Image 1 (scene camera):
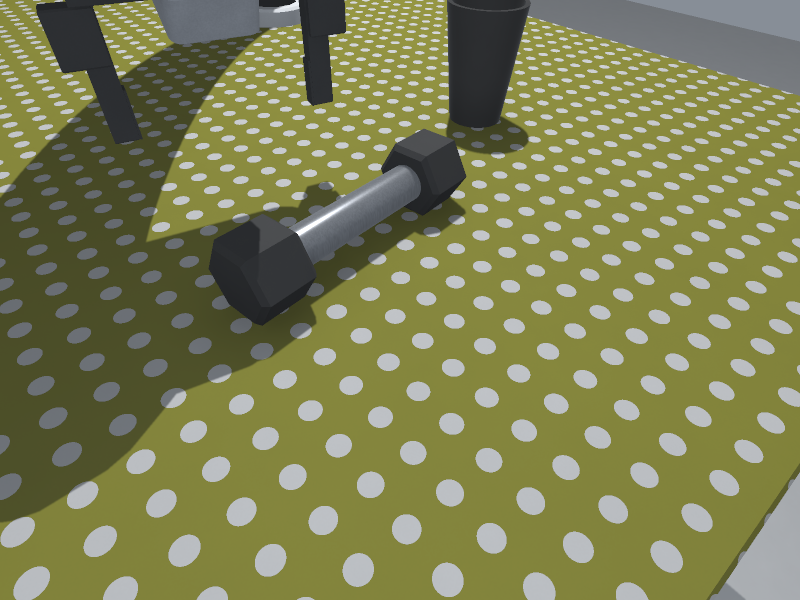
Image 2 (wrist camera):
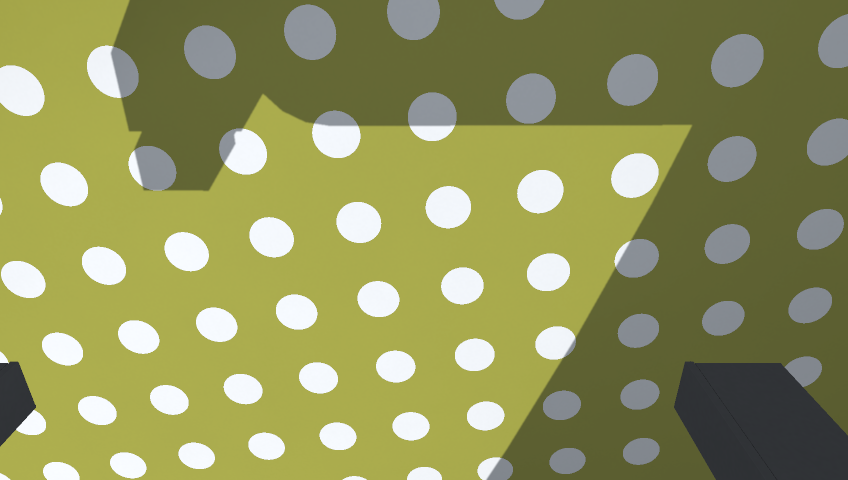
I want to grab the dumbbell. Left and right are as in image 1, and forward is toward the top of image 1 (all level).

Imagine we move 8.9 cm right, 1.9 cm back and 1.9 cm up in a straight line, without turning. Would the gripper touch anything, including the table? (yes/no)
no
